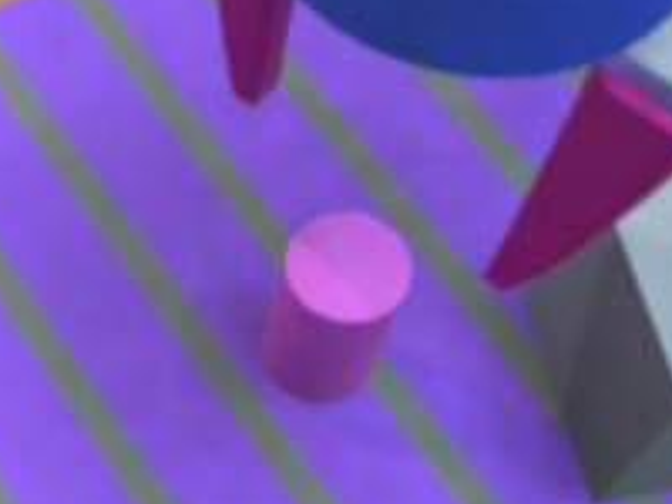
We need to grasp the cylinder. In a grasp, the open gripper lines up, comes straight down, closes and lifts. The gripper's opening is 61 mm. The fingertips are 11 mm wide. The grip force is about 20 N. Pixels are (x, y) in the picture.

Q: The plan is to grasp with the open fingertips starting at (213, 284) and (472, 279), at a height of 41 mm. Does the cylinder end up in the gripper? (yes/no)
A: yes
